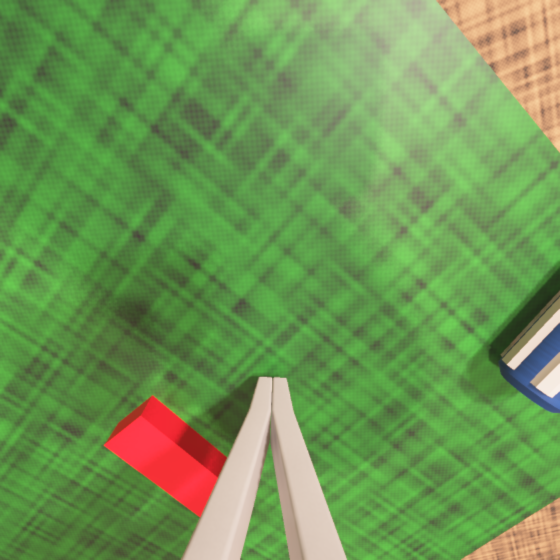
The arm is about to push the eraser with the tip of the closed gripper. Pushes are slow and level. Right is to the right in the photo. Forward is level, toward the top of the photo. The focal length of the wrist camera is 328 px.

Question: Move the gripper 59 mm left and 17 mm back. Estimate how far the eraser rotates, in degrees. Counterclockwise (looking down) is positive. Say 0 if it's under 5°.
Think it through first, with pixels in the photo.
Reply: The push goes from [271, 393] to [123, 429].
In the photo, it goes mostly left.
The center of mass is at [178, 458]. Projected to the push's height, it's at [177, 462].
The push's line passes above the center of mass.
Pushing left, above the center of mass, turns it counterclockwise.
Answer: 34
